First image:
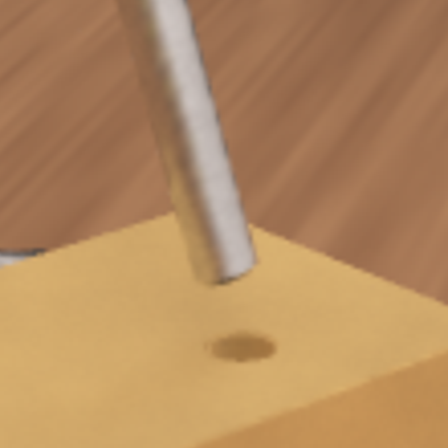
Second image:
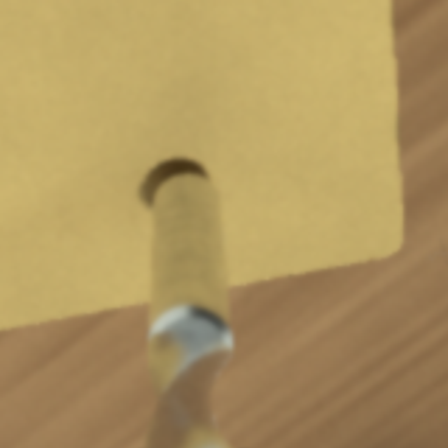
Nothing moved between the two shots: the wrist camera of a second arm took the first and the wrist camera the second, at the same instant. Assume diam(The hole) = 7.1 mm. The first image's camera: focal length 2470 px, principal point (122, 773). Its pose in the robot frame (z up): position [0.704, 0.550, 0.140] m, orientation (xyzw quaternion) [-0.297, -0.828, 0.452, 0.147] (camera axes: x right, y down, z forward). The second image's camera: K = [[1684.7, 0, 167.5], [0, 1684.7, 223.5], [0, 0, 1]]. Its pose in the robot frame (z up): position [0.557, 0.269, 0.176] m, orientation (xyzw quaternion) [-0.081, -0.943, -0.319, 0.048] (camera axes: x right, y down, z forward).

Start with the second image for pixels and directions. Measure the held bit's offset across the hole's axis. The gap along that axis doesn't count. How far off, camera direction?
2.7 mm too close to the camera.
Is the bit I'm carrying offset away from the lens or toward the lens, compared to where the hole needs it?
It's offset toward the lens.
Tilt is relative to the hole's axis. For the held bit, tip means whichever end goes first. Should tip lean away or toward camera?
toward
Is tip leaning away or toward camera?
away
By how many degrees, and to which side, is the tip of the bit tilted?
5° to the right
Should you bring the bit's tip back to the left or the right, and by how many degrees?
The left, 5°
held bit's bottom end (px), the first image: (227, 277)
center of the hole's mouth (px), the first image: (241, 345)
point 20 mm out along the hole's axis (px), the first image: (242, 156)
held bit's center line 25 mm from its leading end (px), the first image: (160, 34)
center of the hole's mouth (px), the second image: (176, 188)
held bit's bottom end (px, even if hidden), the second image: (187, 204)
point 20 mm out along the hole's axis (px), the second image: (208, 312)
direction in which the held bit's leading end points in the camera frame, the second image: [0.00, -0.37, 0.93]
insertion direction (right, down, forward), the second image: [-0.14, -0.59, 0.79]
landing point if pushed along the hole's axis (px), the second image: (177, 166)
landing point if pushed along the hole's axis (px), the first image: (228, 336)
